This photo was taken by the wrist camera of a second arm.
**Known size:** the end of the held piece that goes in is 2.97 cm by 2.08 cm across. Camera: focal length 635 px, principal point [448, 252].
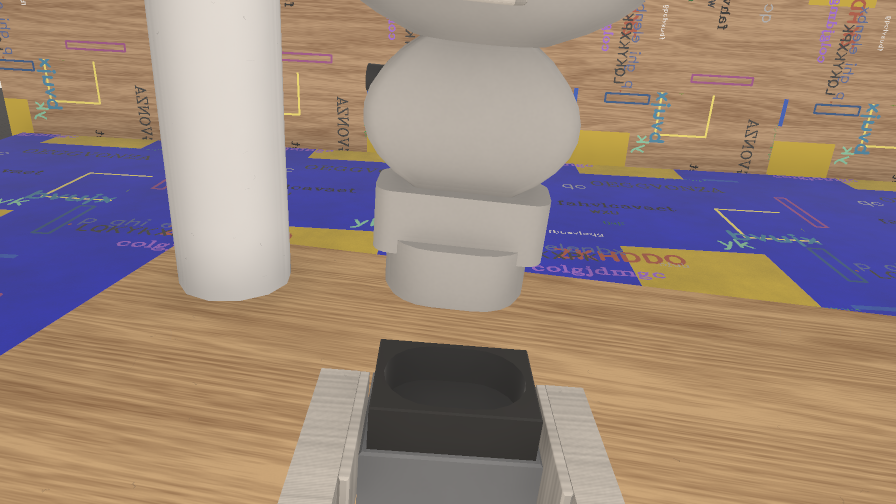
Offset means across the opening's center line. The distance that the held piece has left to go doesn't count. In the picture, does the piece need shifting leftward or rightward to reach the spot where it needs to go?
It needs shifting rightward.
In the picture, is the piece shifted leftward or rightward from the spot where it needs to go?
It's shifted leftward.
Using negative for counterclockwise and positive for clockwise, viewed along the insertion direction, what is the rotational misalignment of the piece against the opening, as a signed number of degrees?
+3°
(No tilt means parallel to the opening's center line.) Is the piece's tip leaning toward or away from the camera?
It's leaning away from the camera.
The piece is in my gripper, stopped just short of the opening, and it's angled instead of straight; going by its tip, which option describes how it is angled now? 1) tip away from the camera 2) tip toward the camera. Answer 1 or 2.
1
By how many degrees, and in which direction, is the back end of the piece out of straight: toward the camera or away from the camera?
3°, toward the camera
